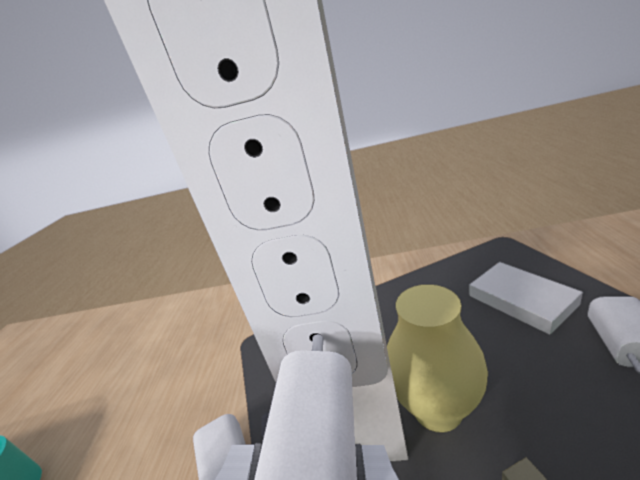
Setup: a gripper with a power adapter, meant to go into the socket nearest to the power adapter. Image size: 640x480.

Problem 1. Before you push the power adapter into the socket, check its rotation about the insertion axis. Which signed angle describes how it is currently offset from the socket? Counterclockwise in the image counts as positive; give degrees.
-13.1°

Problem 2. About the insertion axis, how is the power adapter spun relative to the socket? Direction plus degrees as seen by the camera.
CW 13.1°

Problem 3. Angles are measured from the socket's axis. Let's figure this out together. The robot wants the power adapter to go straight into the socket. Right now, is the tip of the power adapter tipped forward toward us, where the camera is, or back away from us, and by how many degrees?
Back away from us, 7.5 degrees.

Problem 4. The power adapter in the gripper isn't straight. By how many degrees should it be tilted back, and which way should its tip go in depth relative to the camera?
7.5°, tip toward the camera

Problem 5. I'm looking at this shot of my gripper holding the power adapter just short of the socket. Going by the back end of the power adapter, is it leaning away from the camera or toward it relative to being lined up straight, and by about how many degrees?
Toward the camera, 7.5°

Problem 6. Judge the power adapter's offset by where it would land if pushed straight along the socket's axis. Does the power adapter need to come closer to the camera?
No.

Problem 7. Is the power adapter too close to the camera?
Yes.

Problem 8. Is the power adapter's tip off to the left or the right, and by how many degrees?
The right, 1.6°

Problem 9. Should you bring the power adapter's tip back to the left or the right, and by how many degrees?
The left, 1.6°

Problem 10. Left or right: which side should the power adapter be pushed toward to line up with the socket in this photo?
right
